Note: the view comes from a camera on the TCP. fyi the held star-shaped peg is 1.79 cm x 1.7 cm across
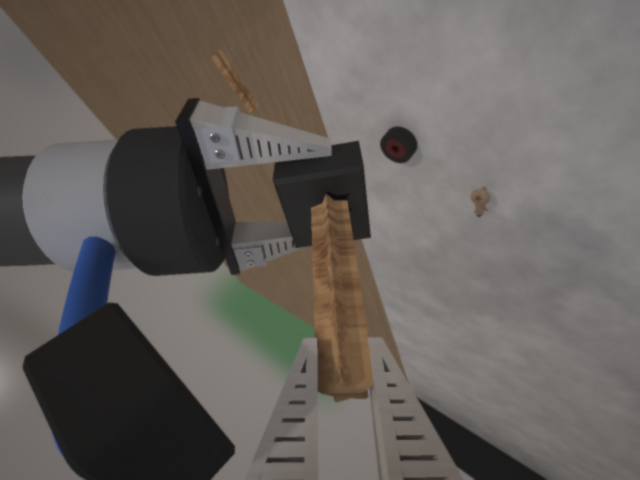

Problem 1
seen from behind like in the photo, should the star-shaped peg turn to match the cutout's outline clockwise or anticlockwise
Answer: anticlockwise

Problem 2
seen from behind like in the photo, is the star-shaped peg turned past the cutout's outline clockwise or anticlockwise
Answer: clockwise

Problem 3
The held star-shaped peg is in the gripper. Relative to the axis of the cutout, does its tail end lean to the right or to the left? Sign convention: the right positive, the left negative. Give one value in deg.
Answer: 1.4

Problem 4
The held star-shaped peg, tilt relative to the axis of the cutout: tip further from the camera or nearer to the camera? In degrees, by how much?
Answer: 0.1 deg further

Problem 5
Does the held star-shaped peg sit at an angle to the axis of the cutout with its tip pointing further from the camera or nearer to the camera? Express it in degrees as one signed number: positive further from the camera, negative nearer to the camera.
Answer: 0.1

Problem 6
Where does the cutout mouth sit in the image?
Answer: [335, 204]

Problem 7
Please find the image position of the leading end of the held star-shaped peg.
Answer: [330, 207]

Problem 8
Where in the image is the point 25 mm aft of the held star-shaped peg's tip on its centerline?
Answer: [333, 243]

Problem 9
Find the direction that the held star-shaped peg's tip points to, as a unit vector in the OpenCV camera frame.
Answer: [-0.04, -0.71, 0.71]

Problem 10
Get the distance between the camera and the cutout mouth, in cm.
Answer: 16.5 cm

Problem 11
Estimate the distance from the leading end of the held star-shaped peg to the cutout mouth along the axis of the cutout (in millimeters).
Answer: 2.6

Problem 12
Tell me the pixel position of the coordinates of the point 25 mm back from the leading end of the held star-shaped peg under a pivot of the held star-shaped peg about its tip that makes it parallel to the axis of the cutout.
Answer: [332, 244]

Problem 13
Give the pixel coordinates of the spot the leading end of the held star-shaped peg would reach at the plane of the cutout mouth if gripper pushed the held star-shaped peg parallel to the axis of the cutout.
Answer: [330, 204]
